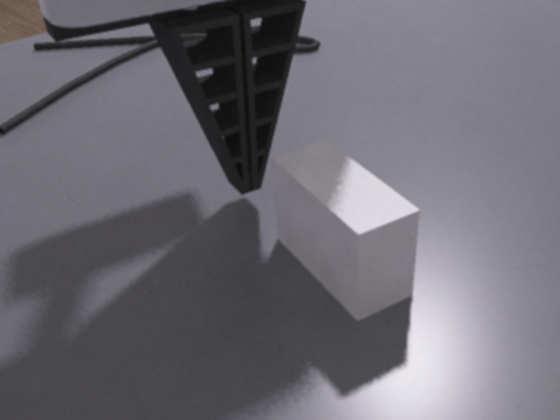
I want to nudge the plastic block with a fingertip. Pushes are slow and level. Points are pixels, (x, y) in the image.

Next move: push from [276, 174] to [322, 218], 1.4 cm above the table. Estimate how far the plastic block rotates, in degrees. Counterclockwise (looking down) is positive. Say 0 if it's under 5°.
0
